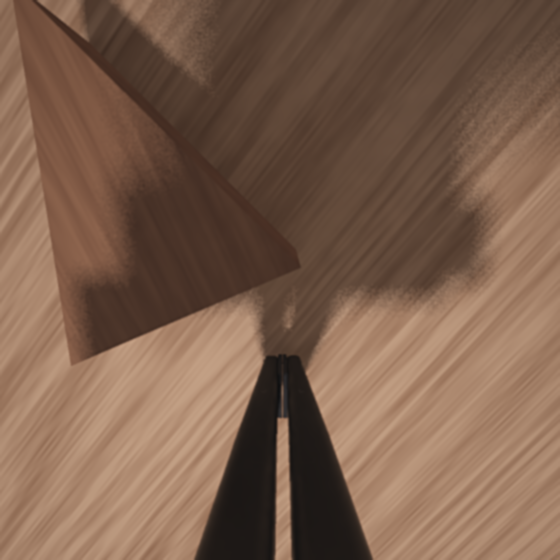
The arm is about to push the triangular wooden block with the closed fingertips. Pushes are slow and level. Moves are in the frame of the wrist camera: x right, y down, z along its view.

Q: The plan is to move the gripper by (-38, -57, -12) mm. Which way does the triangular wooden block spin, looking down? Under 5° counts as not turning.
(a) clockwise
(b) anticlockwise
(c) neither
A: c
